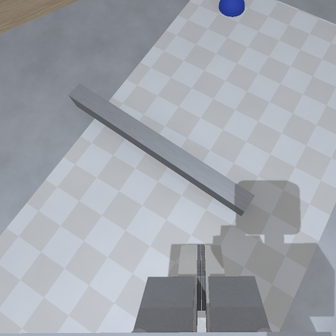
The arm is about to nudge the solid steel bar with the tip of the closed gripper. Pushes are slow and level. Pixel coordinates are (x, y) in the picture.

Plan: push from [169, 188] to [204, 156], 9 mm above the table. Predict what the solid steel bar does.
It slides, and turns counterclockwise by about 20° (seen from above).
